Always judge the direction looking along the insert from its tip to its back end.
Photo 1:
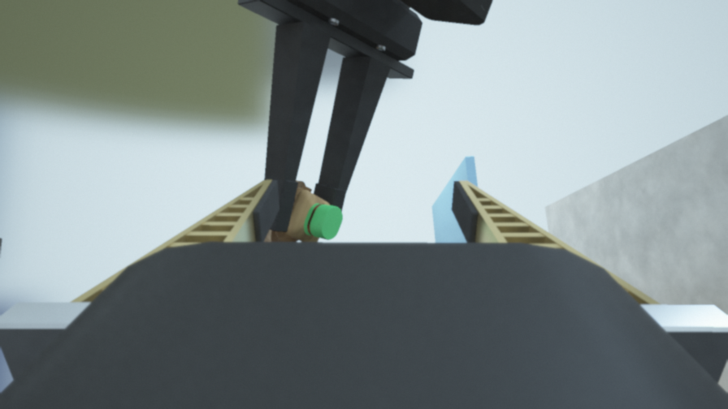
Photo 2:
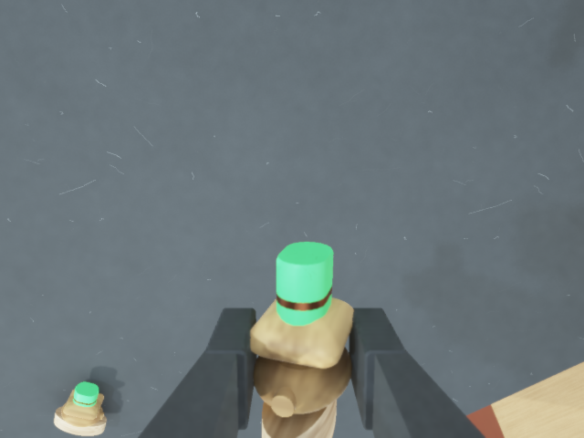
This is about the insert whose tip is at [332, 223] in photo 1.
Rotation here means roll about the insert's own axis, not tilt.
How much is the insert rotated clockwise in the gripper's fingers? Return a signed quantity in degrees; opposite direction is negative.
17
